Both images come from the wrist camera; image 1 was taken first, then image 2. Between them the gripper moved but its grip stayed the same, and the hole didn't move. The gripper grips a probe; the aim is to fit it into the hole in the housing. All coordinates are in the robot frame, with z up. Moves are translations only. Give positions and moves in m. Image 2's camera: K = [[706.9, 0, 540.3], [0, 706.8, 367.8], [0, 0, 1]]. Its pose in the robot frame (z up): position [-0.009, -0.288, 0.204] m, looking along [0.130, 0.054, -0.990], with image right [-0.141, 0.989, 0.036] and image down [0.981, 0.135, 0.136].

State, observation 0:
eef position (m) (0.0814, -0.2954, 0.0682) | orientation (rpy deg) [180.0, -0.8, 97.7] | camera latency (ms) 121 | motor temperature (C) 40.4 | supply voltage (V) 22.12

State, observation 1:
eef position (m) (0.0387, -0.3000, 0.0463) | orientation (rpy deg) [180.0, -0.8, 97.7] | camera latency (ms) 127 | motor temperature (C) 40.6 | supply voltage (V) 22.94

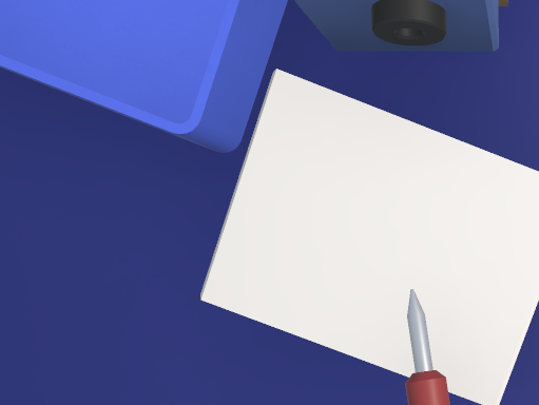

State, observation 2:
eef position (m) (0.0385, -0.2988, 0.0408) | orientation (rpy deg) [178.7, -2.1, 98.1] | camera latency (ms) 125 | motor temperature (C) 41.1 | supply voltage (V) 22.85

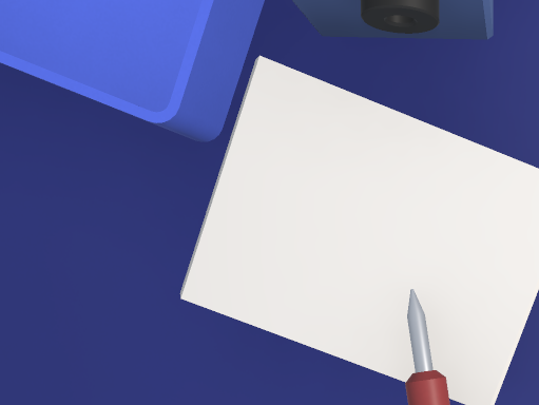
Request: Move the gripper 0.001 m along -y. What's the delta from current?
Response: (0.0000, -0.0010, 0.0000)

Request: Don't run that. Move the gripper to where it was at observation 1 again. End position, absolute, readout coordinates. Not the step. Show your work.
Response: Now at (0.0385, -0.2988, 0.0408)
Move by (0.0002, -0.0012, 0.0055)
x: 0.0385 + 0.0002 = 0.0387
y: -0.2988 - 0.0012 = -0.3000
z: 0.0408 + 0.0055 = 0.0463
Final answer: (0.0387, -0.3000, 0.0463)
